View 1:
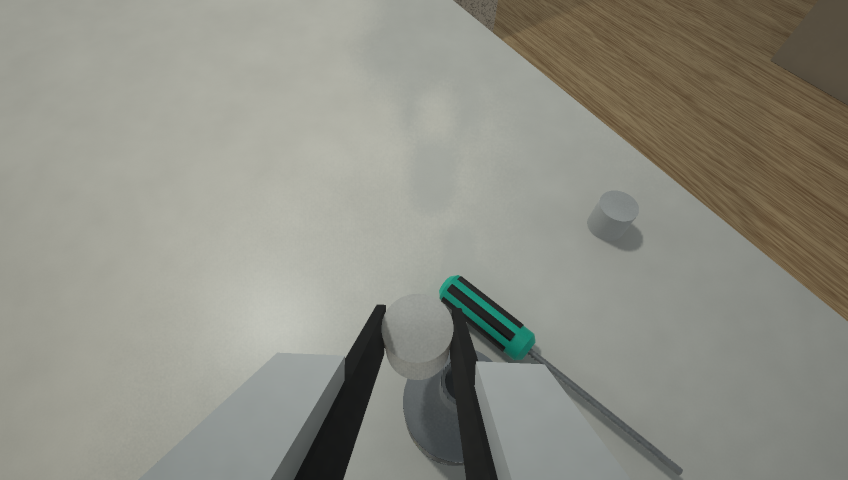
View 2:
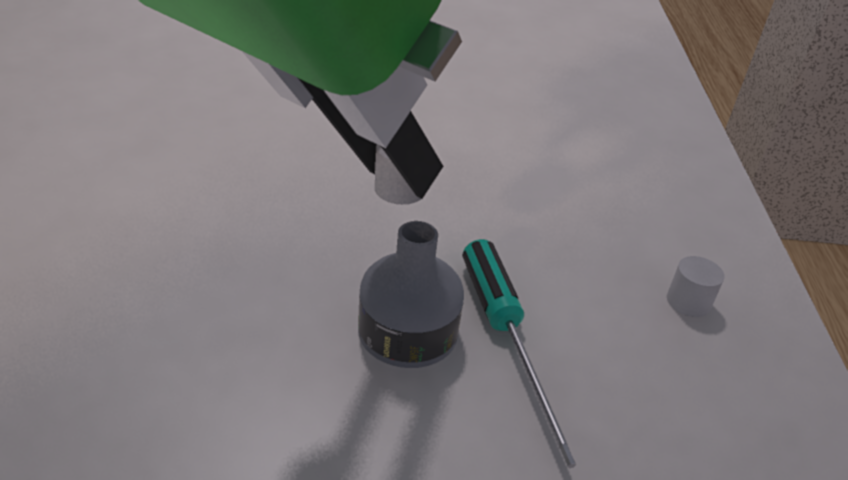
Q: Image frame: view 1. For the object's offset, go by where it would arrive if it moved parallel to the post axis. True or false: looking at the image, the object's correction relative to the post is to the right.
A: True
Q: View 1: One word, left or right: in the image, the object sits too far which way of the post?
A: left
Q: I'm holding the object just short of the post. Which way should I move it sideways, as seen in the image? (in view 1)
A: Right.
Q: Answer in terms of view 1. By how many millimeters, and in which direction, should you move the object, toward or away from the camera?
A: 6.5 mm toward the camera
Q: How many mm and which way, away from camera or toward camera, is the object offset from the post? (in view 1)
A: 6.5 mm away from the camera.
